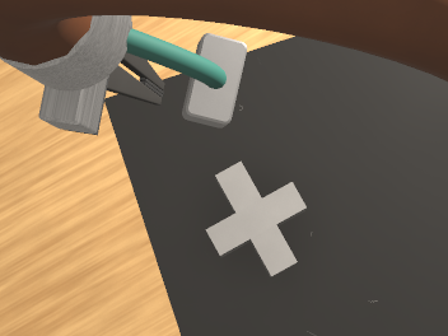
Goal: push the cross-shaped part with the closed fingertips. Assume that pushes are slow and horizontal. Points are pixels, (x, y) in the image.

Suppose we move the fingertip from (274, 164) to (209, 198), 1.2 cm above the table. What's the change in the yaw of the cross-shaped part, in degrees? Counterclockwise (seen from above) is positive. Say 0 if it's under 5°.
47

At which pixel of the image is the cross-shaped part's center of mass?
(256, 220)

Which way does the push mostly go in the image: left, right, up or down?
left
